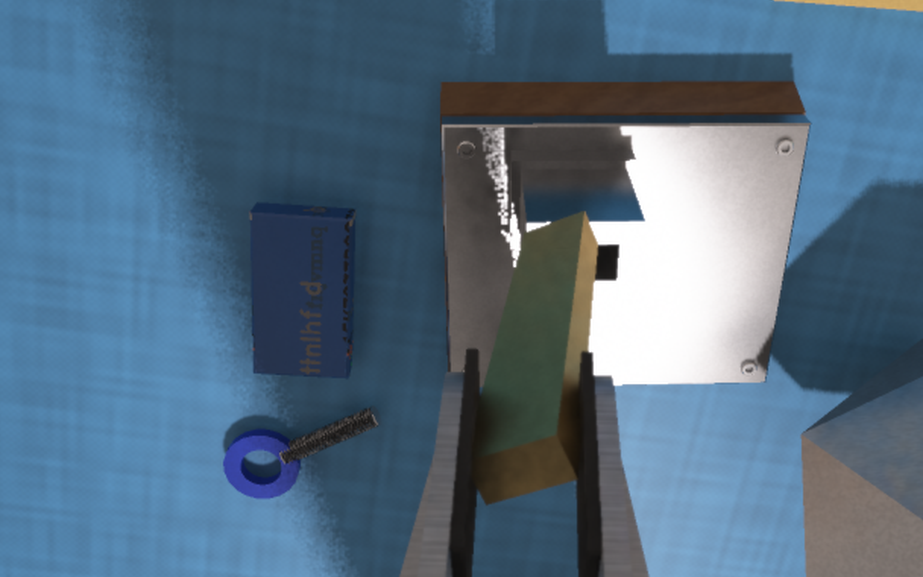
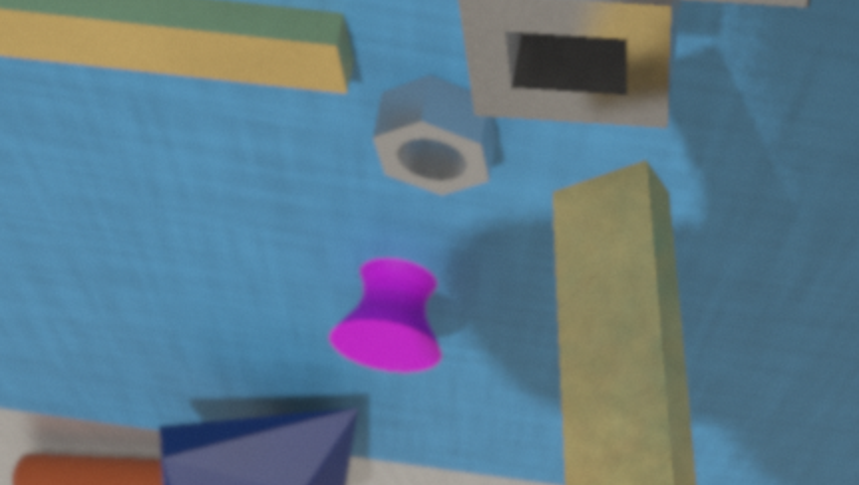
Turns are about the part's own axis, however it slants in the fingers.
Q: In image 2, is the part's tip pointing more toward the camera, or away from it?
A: away
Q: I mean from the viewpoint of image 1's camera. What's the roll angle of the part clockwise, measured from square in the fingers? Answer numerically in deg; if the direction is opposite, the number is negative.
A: -24
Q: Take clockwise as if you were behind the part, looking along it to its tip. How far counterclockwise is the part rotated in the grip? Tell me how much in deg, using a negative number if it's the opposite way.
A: 24
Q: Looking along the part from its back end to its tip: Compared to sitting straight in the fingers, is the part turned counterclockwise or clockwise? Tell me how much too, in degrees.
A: 24° counterclockwise
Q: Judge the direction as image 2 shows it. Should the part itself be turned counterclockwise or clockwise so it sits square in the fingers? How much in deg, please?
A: 24° clockwise
